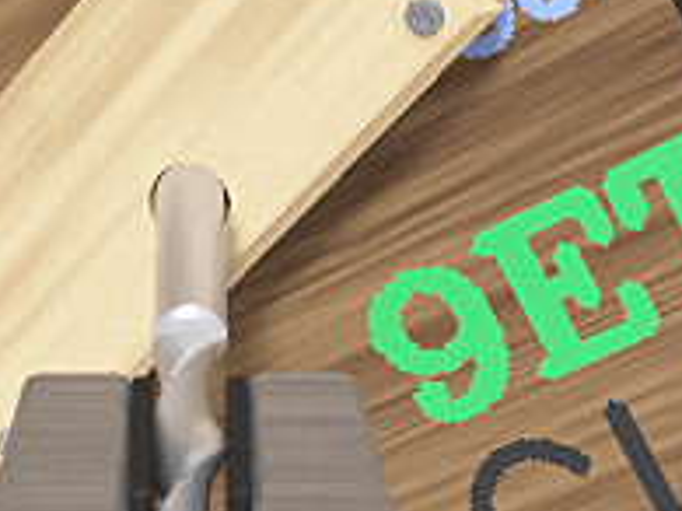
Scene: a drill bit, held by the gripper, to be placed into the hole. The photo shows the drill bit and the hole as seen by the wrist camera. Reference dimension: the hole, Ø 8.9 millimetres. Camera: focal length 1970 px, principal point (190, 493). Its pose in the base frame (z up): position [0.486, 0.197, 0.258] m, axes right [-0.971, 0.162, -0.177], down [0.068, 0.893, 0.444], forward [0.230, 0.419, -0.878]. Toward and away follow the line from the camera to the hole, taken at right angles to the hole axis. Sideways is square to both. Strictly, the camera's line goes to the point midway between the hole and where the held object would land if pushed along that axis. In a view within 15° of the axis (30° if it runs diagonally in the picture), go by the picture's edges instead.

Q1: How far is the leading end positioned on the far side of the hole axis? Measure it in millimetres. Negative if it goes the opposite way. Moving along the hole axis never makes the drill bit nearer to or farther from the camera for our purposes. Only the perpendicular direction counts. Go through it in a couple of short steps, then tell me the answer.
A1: Leading end at (190, 189), hole at (189, 203)
Gap along the axis ≈ 12.1 mm
Pushed straight in, it lands at (210, 154)
Its miss has a component of 52.9 px nearer to the camera
Scale that way ≈ 8.92 px/mm
Offset = 52.9 / 8.92 = 5.9 mm
Answer: -5.9
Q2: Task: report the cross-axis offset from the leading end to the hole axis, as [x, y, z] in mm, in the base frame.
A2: [3.1, 5.1, 0.0]
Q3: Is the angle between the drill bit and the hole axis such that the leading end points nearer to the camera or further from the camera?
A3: nearer
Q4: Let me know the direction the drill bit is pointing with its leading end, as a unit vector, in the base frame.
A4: [0.15, -0.17, -0.97]
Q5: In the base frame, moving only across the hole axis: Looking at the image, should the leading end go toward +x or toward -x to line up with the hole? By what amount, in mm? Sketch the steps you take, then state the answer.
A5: Move to the right ≈ 0.6 mm, along [-0.79, 0.61, 0.00]
Move further from the camera ≈ 5.9 mm, along [0.61, 0.79, 0.00]
x: 0.6 × -0.79 + 5.9 × 0.61 = 3.1 mm
Answer: +x, 3.1 mm
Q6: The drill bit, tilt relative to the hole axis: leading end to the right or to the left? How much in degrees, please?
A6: left, 13°
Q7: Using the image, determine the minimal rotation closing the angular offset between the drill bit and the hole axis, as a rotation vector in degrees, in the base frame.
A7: [10, 9, 0]
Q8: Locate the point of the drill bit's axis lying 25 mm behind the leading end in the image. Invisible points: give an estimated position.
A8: (190, 316)
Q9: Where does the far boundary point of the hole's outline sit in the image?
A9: (170, 237)
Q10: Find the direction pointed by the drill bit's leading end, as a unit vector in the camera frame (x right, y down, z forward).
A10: [0.00, -0.58, 0.82]
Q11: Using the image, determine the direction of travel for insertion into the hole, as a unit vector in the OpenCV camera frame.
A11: [0.18, -0.44, 0.88]
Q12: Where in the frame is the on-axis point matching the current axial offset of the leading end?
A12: (168, 241)
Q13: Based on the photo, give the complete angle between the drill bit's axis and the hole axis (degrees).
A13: 13°
